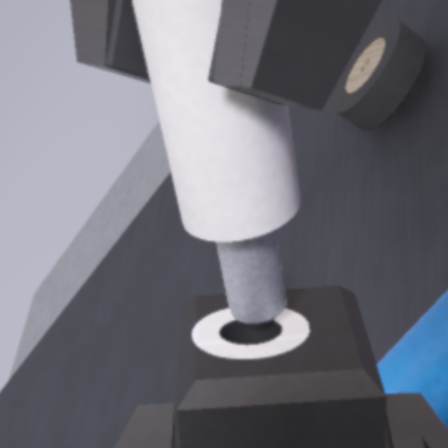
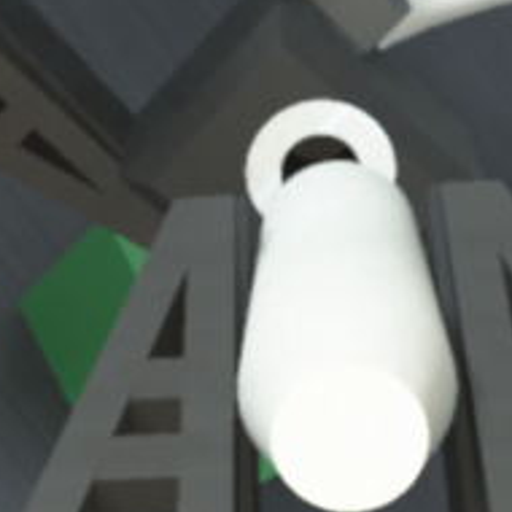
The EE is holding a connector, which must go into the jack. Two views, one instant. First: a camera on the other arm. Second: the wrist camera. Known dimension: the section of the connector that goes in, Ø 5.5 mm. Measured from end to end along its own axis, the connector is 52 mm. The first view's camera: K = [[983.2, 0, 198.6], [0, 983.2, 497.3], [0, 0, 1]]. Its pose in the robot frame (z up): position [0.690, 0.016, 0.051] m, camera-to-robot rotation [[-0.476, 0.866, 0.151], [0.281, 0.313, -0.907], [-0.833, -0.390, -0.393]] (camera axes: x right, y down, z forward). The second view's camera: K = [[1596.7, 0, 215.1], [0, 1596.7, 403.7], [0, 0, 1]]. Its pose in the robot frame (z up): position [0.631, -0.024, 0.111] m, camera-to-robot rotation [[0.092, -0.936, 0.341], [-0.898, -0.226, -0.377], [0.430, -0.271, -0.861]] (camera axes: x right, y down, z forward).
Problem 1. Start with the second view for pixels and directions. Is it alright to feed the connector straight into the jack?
No. Tilt the connector's tail end 10° farther from the camera, pivoting on its leading end. Move the connector 1.1 mm left and 2.6 mm closer to the camera. Then push it straight in.
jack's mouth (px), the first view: (250, 331)
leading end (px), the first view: (259, 313)
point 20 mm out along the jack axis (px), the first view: (239, 110)
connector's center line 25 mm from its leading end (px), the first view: (212, 48)
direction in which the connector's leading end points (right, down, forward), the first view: [0.19, 0.71, 0.68]
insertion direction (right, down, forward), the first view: [0.08, 0.81, 0.58]
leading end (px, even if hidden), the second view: (337, 206)
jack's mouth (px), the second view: (320, 172)
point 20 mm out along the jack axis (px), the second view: (327, 283)
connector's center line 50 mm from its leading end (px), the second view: (348, 425)
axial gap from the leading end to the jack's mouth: 0.5 mm
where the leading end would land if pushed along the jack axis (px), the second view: (337, 204)
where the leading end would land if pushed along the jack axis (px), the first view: (260, 318)

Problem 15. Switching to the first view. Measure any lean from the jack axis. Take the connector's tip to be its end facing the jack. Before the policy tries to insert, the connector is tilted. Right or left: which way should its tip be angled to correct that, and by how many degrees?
Left, 7 degrees

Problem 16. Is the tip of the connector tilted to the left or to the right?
The tip is tilted to the right.

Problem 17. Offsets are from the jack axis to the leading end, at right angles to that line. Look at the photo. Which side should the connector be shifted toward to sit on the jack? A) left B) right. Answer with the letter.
A

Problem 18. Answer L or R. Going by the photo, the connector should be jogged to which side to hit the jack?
L
